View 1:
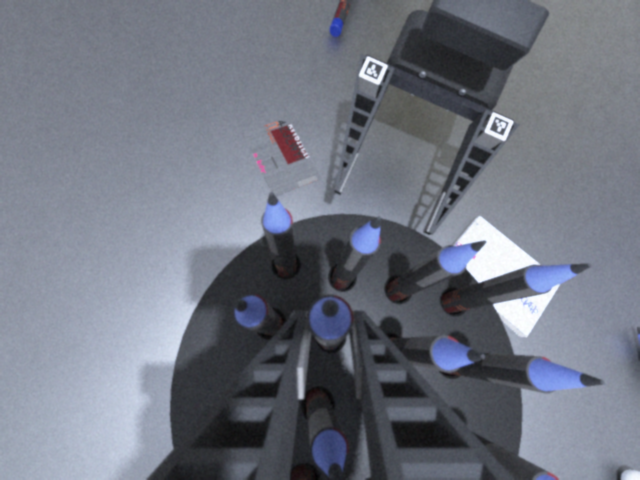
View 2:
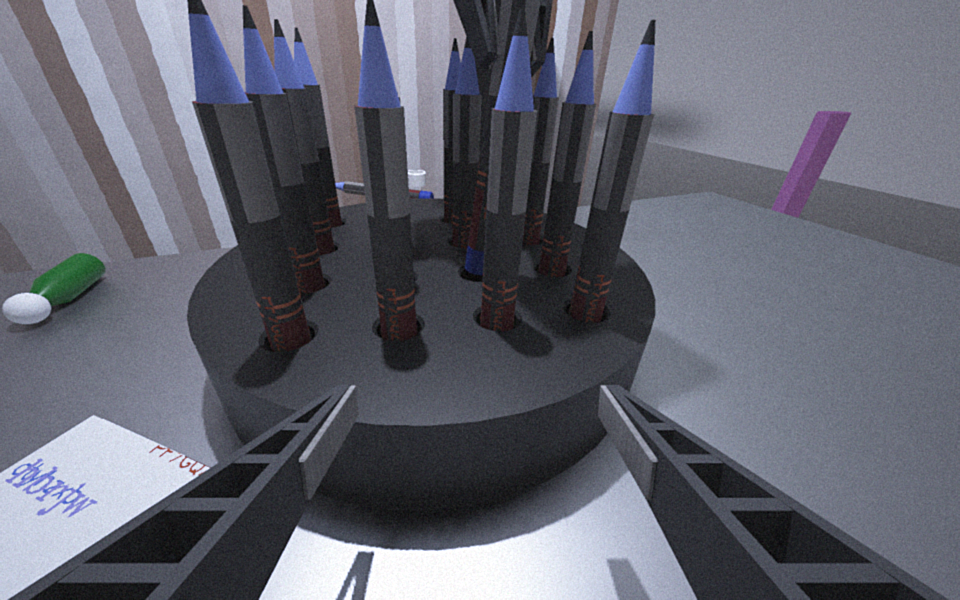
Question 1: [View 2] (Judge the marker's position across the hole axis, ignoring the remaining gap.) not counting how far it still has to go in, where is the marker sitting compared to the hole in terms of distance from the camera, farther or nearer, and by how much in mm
farther, 1.8 mm

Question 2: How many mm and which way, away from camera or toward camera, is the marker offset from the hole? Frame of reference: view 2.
1.8 mm away from the camera.

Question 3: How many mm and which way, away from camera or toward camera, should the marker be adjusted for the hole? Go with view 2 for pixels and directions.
1.8 mm toward the camera.

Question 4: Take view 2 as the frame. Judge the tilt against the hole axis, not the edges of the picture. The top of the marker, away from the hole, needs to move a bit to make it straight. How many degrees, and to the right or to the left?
6° to the left
